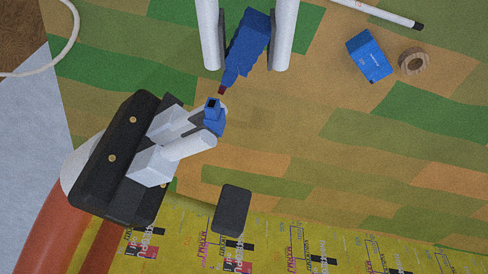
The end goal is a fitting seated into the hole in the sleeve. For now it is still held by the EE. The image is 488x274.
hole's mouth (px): (211, 103)
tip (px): (221, 91)
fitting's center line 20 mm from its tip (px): (234, 67)
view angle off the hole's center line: 40°
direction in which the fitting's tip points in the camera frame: [-0.37, 0.43, 0.83]
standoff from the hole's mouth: 3.1 mm
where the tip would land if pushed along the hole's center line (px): (221, 94)
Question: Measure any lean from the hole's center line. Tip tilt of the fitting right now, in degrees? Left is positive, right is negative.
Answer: +22°
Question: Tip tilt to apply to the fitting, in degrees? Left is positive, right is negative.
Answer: -22°
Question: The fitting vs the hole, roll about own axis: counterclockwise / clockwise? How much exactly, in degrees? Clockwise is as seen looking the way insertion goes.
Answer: Unclear from this view: probably between 13° clockwise and 22° counterclockwise. I'd look again from closer, or from another side.
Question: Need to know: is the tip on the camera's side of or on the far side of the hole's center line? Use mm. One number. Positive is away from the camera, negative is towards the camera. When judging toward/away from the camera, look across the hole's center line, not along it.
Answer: 4.7
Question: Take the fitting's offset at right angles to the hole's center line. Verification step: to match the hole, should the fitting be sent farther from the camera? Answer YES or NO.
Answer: NO
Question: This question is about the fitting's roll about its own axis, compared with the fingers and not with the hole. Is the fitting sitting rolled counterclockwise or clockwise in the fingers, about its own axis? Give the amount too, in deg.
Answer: Hard to tell from this view: somewhere between 38° clockwise and 3° clockwise. I'd look again from closer, or from another side.
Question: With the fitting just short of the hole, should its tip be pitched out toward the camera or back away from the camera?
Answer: Out toward the camera
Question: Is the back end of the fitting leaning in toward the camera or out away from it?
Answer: toward
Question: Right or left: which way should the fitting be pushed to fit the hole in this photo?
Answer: It should be pushed to the left.
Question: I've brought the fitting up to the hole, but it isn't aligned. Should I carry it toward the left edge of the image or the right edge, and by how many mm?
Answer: The left edge, 5.9 mm
